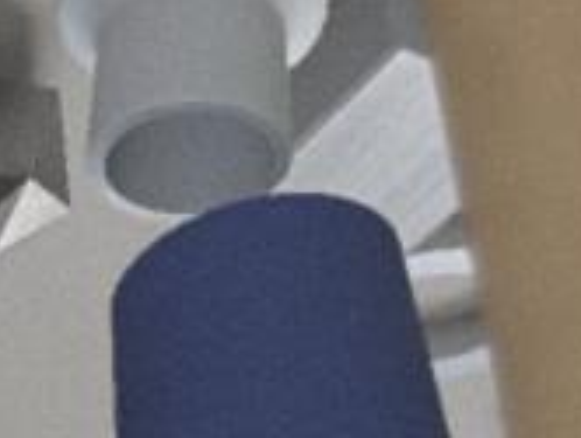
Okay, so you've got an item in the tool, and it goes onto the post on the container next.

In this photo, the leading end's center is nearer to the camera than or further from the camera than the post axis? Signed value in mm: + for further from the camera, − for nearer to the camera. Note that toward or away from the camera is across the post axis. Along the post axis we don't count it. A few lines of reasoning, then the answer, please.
Leading end at (259, 282), post at (190, 164)
Gap along the axis ≈ 8.2 mm
Pushed straight on, it lands at (256, 182)
Its miss has a component of 22.3 px further from the camera
Scale that way ≈ 7.14 px/mm
Offset = 22.3 / 7.14 = 3.1 mm
Answer: +3.1
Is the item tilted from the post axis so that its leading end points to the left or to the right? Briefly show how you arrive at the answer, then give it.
Leading end at (259, 282)
10 mm back along its center line: (279, 421)
If it were straight, that would be at (263, 425)
The difference has a component of 16.1 px to the right
At about 14.03 px/mm, that's 16.1 / 14.03 = 1.1 mm
Its tail end leans asin(1.1 / 10) = 6° that way, so its leading end points to the left
Answer: left
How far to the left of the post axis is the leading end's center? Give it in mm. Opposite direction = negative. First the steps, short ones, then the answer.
Leading end at (259, 282), post at (190, 164)
Gap along the axis ≈ 8.2 mm
Pushed straight on, it lands at (256, 182)
Its miss has a component of 65.8 px to the right
Scale that way ≈ 11.97 px/mm
Offset = 65.8 / 11.97 = 5.5 mm
Answer: -5.5
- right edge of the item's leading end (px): (400, 255)
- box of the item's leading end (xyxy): [111, 189, 400, 365]
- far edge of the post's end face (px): (192, 224)
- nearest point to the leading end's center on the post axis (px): (188, 264)
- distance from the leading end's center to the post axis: 6.3 mm
